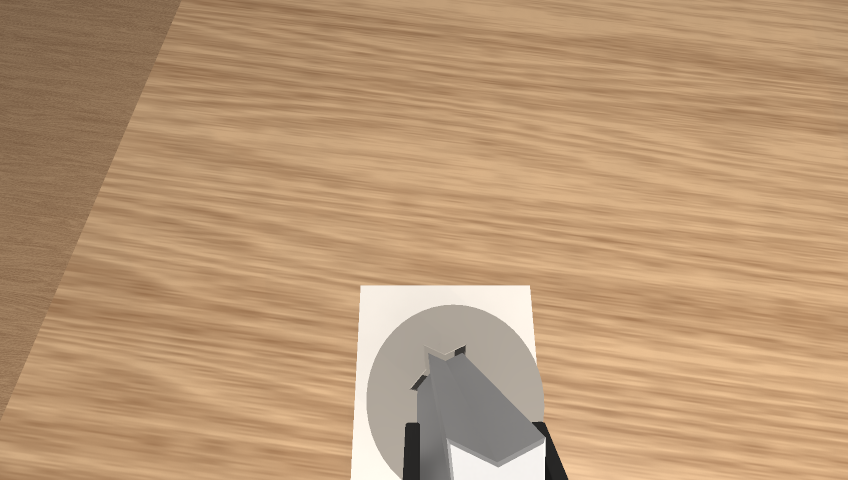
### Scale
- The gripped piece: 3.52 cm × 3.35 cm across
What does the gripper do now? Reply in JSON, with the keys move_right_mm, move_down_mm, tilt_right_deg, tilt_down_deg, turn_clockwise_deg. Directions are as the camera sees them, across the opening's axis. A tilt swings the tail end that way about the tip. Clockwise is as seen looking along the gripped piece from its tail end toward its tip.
{"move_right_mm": 0.4, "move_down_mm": 0.1, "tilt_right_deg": 0, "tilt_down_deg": -1, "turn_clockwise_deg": 0}
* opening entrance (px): (445, 376)
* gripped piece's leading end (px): (445, 378)
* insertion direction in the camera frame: [-0.02, 0.24, 0.97]
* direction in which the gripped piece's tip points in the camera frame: [-0.02, 0.22, 0.97]
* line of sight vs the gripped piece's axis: 13°
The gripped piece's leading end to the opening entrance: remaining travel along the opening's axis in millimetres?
Unclear when looking along the axis: about 0 to 18 mm. A side view would settle it.
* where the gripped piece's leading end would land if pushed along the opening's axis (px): (444, 376)
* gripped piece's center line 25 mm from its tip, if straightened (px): (449, 387)
